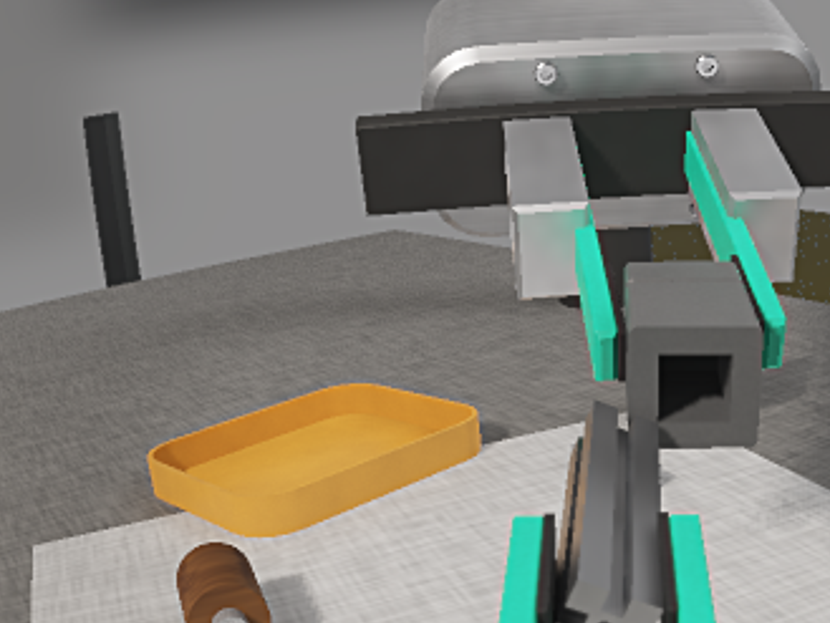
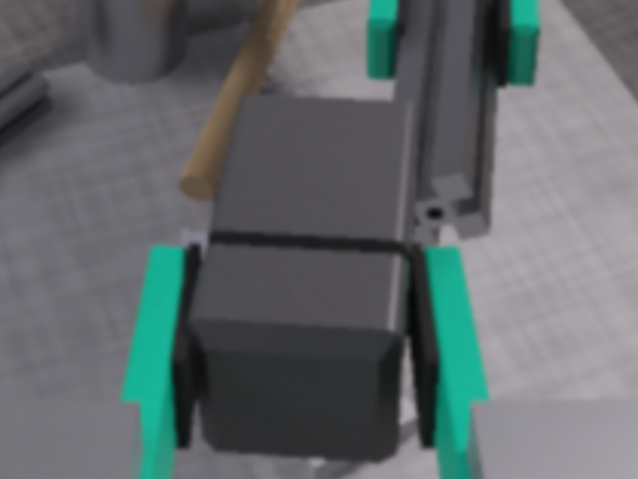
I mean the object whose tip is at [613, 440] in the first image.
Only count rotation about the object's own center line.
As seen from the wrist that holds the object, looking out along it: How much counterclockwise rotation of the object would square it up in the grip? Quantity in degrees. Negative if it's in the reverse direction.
22
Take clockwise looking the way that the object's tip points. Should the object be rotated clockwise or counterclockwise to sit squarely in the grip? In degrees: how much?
counterclockwise, 22°
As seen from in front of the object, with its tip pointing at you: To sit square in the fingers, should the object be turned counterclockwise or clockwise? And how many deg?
clockwise, 22°
